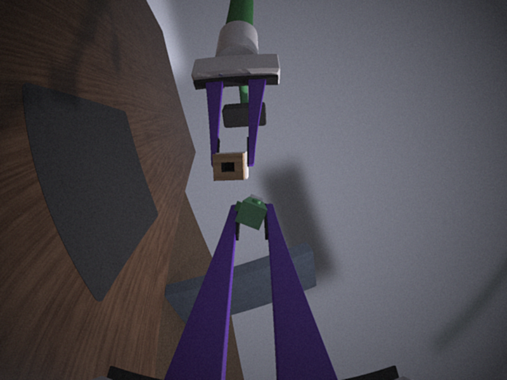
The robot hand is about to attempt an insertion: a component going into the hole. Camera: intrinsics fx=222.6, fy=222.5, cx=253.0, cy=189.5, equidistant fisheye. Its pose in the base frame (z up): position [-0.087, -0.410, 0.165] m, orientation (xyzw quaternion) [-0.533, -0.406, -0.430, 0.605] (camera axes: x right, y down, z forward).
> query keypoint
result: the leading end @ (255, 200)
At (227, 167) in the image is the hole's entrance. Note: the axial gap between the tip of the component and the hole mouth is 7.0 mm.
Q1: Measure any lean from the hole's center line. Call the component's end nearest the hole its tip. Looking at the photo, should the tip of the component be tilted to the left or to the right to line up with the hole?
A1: To the left.
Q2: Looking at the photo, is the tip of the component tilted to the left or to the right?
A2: To the right.
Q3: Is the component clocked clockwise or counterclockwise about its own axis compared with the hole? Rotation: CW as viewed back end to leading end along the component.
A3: Clockwise
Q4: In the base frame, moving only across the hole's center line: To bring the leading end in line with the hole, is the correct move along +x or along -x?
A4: -x
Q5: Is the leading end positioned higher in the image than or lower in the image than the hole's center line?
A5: Lower
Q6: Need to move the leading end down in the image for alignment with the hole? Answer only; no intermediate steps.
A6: No
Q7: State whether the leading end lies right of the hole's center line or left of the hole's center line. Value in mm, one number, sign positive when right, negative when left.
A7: 22.4
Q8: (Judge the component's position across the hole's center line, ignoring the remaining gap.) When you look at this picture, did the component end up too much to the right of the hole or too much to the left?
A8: right
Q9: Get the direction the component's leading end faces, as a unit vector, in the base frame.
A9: [-0.16, 0.96, 0.21]
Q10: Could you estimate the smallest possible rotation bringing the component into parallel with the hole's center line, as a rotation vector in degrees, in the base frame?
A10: [-2, -1, 0]
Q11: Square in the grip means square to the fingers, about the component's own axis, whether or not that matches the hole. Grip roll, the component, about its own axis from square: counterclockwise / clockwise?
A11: Clockwise
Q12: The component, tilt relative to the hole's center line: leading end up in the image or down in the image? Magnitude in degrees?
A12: Up, 0.2°
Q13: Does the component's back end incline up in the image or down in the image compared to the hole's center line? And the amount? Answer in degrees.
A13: Down, 0.2°
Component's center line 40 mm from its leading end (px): (251, 213)
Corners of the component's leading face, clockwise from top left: (251, 193), (262, 198), (259, 206), (248, 201)
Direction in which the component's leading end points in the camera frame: [0.07, -0.16, 0.99]
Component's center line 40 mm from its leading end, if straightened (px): (254, 213)
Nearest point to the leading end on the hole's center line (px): (226, 167)
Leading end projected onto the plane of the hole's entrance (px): (255, 198)
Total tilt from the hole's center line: 2.5°
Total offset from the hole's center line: 34.0 mm
